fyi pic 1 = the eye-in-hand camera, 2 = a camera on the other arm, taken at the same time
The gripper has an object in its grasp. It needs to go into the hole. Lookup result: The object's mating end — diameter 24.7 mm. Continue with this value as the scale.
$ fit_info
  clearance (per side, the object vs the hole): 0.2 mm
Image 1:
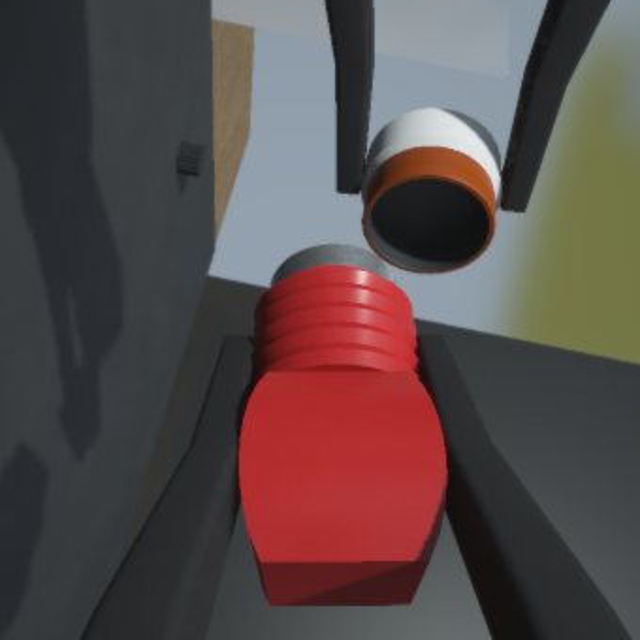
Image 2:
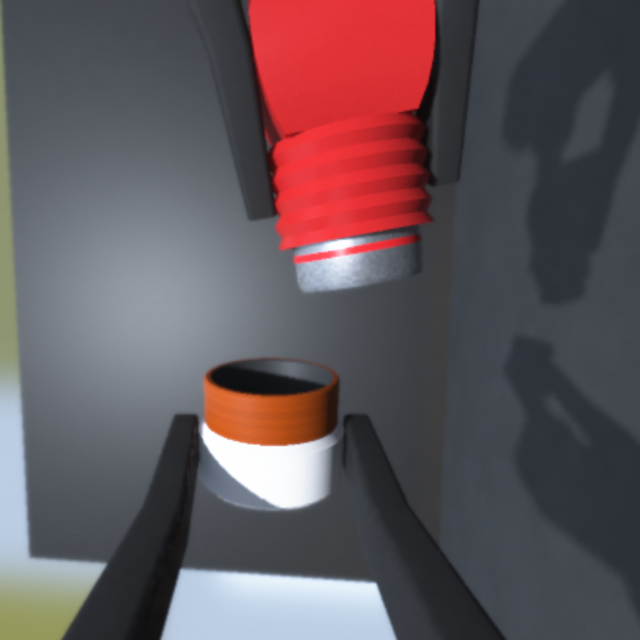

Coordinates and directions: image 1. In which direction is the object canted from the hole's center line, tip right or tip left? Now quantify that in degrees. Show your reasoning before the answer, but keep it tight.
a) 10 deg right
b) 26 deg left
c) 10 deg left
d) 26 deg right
Tip at [332, 283]
50 mm back along its center line: [340, 537]
If it were straight, that would be at [281, 520]
The difference has a component of 59.5 px right
At about 6.65 px/mm, that's 59.5 / 6.65 = 8.9 mm
Its back end leans asin(8.9 / 50) = 10° that way, so its tip points left
Answer: c
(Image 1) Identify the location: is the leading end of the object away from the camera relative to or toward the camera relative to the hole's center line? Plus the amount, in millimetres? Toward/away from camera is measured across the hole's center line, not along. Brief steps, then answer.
Image 1: tip at [332, 283], hole at [427, 228]
Image 2: tip at [360, 281], hole at [271, 375]
Let g be the gap along the axis, d the offset away from image 1's camera, and s the offset to the right in image 1
s ≈ -17.7 mm
In image 1 it looks 12.2 mm out along the axis: 0.64 g + 0.76 d + 0.07 s = 12.2
In image 2 it looks 19.1 mm out along the axis: 0.96 g + 0.29 d = 19.1
Solving: g = 19.5 mm, d = 1.2 mm
Answer: away, 1.2 mm
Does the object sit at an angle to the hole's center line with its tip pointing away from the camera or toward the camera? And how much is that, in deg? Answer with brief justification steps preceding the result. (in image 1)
If it were straight, the object would be seen about 46° from end-on
It's seen about 51° from end-on
Its back end leans 51 - 46 = 5° away from the camera, so its tip points toward the camera
Answer: toward, 5 deg
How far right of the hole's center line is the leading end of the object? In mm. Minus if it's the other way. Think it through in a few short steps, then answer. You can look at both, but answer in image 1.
Tip at [332, 283], hole at [427, 228]
Gap along the axis ≈ 19.5 mm
Pushed straight in, it lands at [345, 221]
Its miss has a component of 81.8 px left
Scale that way ≈ 4.62 px/mm
Offset = 81.8 / 4.62 = 17.7 mm
Answer: -17.7
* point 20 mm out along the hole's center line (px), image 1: [421, 294]
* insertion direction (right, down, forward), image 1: [0.18, -0.72, 0.68]
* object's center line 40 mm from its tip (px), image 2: [331, 67]
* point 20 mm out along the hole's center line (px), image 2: [272, 279]
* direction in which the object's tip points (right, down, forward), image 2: [0.18, 0.96, 0.20]
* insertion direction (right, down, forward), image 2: [0.00, 0.95, 0.30]
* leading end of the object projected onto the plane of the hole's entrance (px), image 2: [355, 374]
